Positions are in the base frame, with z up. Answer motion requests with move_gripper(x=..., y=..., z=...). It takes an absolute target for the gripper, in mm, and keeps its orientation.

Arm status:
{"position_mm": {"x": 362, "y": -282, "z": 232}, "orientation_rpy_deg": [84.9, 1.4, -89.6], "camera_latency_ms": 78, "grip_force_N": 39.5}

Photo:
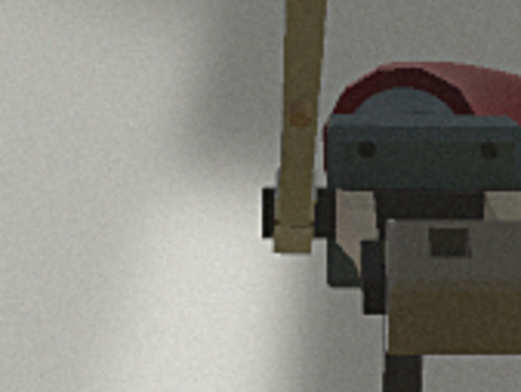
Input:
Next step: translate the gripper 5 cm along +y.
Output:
move_gripper(x=362, y=-232, z=232)
